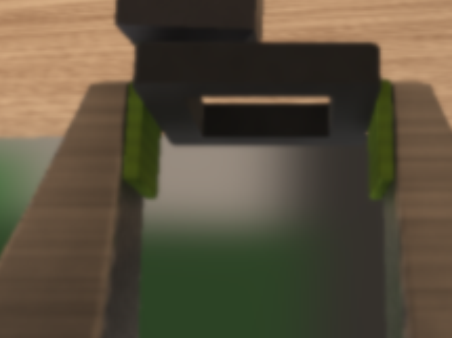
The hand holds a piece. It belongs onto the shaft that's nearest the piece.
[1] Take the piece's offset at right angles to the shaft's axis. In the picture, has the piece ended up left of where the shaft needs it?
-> No

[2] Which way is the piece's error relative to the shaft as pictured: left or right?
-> Right

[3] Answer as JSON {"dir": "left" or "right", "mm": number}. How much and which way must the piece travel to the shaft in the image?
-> {"dir": "left", "mm": 11.4}

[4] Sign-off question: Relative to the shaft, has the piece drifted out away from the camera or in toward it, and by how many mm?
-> In toward the camera, 2.6 mm

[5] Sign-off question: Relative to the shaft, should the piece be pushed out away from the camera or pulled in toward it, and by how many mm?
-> Out away from the camera, 2.6 mm

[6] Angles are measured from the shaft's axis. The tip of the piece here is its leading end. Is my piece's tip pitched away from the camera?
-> Yes.

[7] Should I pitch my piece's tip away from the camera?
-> No.

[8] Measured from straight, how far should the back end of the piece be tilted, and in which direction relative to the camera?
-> 9°, away from the camera
